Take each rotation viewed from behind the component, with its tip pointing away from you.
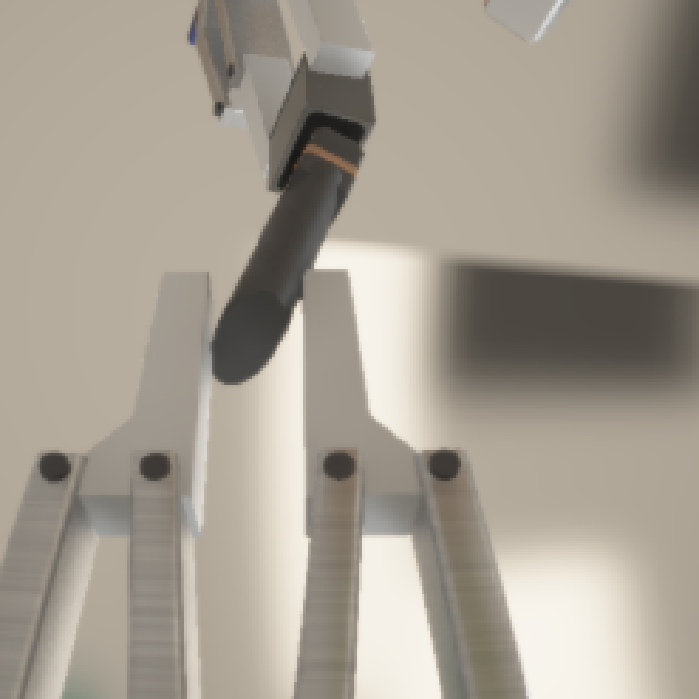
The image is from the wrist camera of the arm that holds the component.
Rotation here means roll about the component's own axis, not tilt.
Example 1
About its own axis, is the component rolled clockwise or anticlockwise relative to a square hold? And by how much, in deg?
24° clockwise

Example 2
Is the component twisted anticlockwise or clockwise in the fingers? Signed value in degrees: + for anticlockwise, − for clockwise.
-24
